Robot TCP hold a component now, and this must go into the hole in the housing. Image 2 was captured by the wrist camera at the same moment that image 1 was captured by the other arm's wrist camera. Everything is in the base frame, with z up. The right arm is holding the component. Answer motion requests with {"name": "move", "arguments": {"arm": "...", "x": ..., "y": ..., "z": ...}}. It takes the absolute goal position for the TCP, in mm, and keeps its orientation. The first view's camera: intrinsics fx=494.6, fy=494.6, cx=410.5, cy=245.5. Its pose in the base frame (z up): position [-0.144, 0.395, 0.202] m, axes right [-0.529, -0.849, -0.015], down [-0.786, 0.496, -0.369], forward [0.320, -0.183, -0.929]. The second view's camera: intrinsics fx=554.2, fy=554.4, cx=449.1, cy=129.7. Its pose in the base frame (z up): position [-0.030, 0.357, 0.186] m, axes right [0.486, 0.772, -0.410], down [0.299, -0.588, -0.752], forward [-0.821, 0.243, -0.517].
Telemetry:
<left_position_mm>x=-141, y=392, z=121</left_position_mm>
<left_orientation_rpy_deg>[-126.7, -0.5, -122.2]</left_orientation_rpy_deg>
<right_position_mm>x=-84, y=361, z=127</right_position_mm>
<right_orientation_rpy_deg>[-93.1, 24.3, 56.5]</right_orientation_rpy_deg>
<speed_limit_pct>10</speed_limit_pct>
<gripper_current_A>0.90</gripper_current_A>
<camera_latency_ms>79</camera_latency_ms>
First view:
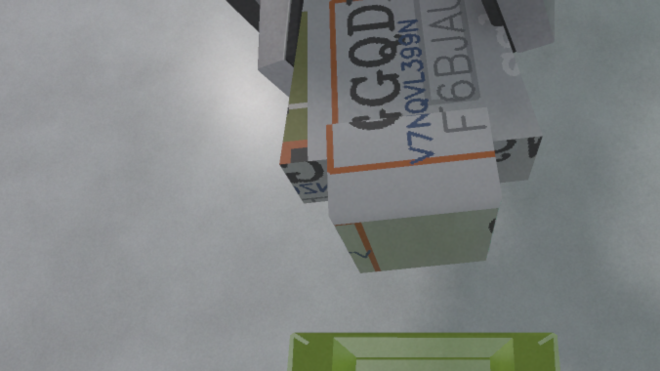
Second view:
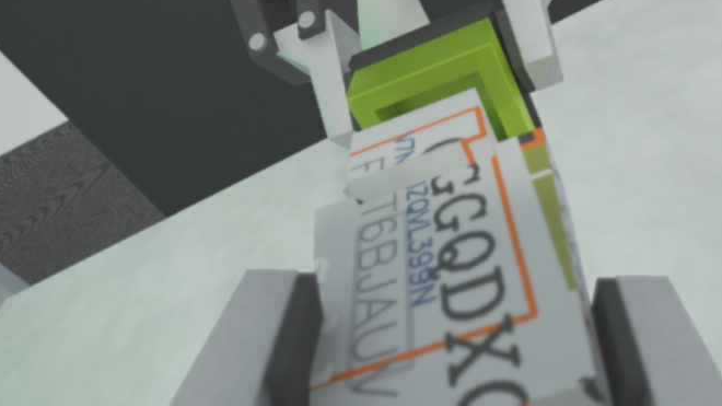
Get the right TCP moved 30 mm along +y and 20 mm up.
{"name": "move", "arguments": {"arm": "right", "x": -84, "y": 391, "z": 147}}
